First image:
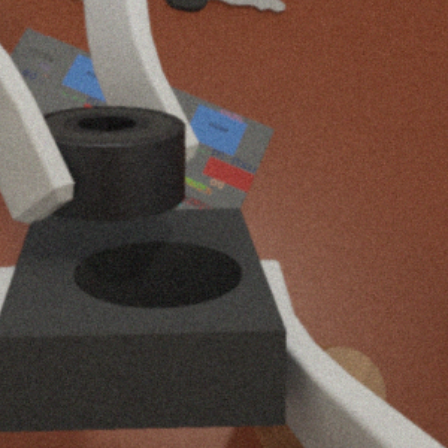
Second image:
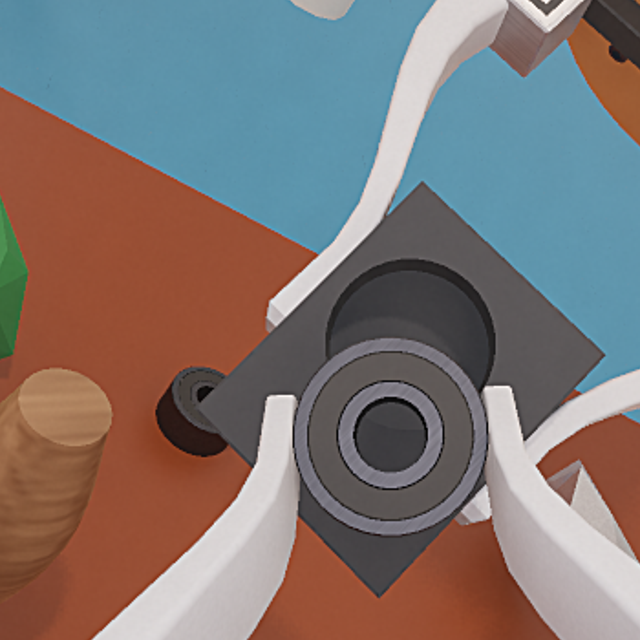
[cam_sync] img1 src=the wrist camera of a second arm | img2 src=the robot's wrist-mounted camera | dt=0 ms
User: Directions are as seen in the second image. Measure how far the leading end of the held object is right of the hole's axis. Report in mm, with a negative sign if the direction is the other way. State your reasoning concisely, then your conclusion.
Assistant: Leading end at [391, 437], hole at [410, 343]
Gap along the axis ≈ 9.9 mm
Pushed straight in, it lands at [391, 437]
Its miss has a component of 19.1 px left
Scale that way ≈ 5.95 px/mm
Offset = 19.1 / 5.95 = 3.2 mm
So: -3.2

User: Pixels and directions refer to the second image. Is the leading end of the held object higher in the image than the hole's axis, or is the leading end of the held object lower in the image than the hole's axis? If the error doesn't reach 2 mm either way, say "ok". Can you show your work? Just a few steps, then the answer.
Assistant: Leading end at [391, 437], hole at [410, 343]
Gap along the axis ≈ 9.9 mm
Pushed straight in, it lands at [391, 437]
Its miss has a component of 94.5 px down in the image
Scale that way ≈ 6.03 px/mm
Offset = 94.5 / 6.03 = 15.7 mm
So: Lower

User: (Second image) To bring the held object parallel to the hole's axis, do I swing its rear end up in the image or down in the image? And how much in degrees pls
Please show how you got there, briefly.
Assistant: Leading end at [391, 437]
10 mm back along its center line: [390, 435]
If it were straight, that would be at [390, 437]
The difference has a component of 2.3 px up in the image
At about 6.89 px/mm, that's 2.3 / 6.89 = 0.3 mm
Its rear end leans asin(0.3 / 10) = 2° that way, so its leading end points down in the image
So: 2° down
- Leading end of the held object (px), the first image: [107, 193]
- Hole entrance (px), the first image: [157, 271]
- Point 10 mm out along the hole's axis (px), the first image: [156, 216]
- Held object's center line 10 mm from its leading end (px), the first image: [107, 141]
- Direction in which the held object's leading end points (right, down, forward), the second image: [-0.01, 0.23, 0.97]
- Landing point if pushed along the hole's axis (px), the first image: [109, 244]
